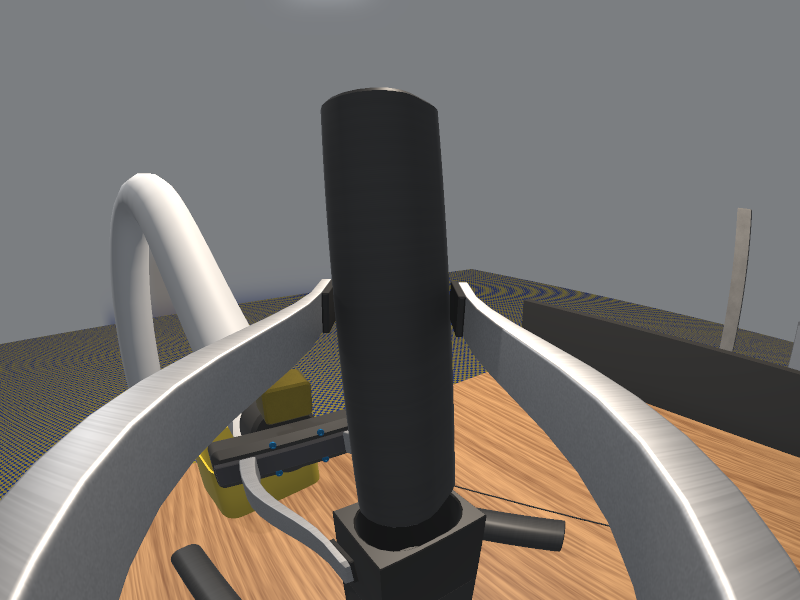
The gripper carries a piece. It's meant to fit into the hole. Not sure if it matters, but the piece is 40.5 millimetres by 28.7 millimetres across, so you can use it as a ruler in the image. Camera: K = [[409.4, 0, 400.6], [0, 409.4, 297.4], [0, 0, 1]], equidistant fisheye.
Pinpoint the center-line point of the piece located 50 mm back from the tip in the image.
[399, 365]

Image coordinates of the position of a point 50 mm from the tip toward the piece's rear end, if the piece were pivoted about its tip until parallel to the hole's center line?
[408, 369]

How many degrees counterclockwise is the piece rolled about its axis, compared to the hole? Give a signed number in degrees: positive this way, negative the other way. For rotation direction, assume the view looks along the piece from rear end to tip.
27

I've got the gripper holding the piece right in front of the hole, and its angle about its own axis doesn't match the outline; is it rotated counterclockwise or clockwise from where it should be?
It's rotated 27° counterclockwise from where it should be.

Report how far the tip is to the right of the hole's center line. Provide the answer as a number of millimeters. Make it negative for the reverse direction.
-0.3

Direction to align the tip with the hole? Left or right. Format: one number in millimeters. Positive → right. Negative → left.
0.3

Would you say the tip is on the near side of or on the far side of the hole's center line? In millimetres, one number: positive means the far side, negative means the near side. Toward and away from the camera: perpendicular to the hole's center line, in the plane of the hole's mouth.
0.0

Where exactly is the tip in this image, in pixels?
[408, 494]

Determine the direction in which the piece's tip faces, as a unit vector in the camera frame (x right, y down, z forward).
[0.07, 0.98, 0.17]

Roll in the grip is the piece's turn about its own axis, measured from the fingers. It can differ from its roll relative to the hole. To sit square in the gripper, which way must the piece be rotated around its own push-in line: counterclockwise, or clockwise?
It must be rotated counterclockwise, by 30 degrees.

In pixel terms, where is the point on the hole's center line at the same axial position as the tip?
[409, 494]

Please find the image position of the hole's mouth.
[409, 515]

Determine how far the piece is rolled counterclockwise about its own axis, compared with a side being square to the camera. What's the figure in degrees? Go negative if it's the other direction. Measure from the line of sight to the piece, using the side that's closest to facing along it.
-31

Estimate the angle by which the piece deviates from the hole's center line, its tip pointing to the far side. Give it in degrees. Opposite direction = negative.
-4

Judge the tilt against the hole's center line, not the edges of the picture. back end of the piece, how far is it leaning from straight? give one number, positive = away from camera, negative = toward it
+4°

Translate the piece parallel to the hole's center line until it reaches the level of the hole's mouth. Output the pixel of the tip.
[408, 515]

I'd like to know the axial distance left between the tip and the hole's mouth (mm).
10.8 mm
